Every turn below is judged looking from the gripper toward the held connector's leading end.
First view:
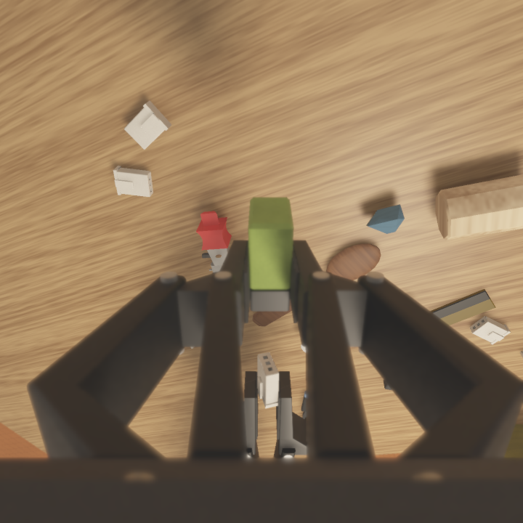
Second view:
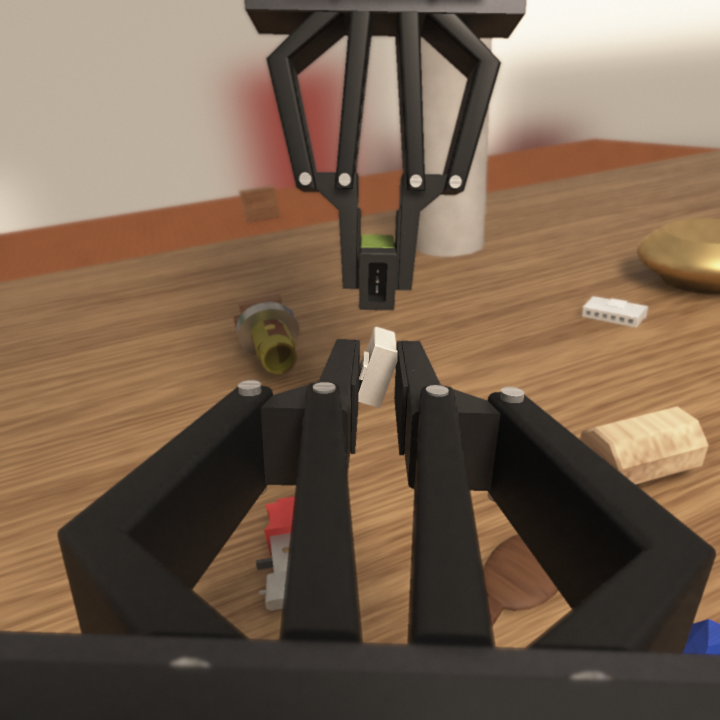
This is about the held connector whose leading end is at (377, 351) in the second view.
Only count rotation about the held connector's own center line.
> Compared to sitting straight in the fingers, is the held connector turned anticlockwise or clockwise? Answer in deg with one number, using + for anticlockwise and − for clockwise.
-16.6
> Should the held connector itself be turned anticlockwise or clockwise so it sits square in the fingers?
Anticlockwise
